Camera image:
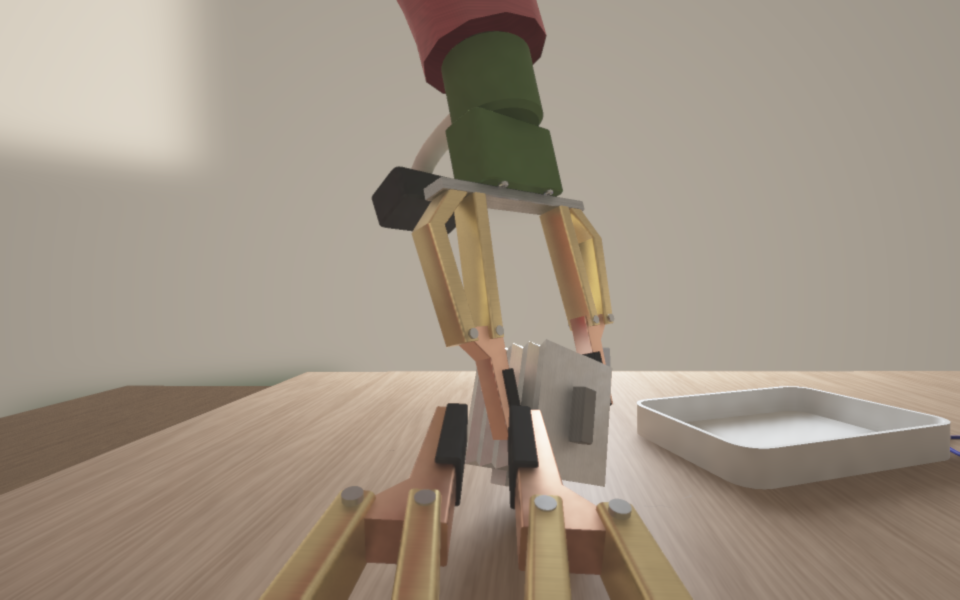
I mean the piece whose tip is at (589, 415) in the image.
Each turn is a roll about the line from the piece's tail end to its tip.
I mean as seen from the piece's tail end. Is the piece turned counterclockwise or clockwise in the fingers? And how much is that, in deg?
22° counterclockwise
